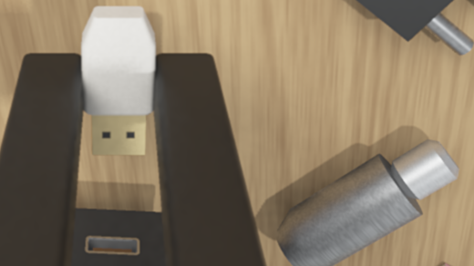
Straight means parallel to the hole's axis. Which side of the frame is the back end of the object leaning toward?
Left

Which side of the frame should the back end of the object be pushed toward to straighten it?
Right
